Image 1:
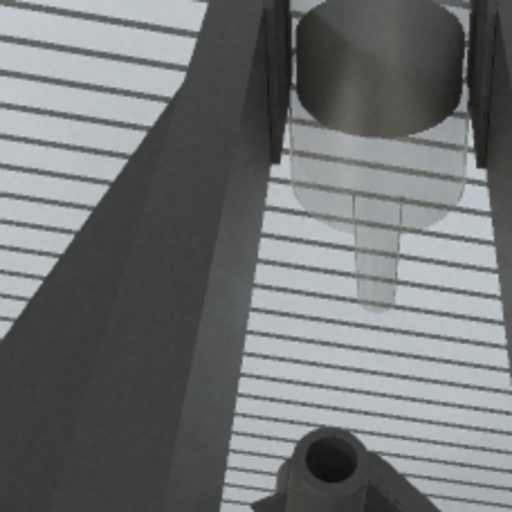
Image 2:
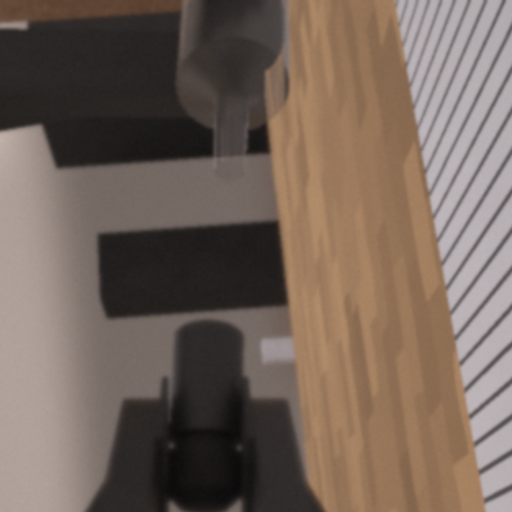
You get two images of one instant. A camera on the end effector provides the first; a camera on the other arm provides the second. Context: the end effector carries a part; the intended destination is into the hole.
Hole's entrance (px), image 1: (331, 459)
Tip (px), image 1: (376, 298)
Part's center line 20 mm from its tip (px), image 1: (378, 153)
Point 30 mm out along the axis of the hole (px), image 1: (358, 278)
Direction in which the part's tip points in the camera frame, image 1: [0.00, 0.86, 0.50]
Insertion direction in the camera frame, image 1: [-0.10, 0.85, 0.51]
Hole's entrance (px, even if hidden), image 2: (209, 334)
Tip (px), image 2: (229, 171)
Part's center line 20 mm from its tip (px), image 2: (233, 74)
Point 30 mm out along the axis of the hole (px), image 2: (215, 154)
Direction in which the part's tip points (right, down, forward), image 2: [-0.04, 0.89, -0.46]
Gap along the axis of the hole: 25.0 mm
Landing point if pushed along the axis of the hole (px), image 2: (225, 326)
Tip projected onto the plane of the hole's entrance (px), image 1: (352, 445)
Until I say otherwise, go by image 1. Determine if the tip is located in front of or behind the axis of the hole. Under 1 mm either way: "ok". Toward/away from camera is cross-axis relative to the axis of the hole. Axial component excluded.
Behind
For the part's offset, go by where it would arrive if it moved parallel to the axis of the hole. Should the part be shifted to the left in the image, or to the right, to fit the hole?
It should be shifted to the left.
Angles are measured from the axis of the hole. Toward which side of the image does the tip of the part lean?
Right
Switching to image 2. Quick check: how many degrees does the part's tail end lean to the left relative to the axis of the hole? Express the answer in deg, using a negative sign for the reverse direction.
-0.5
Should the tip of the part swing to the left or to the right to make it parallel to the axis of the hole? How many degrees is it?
0.5 degrees right
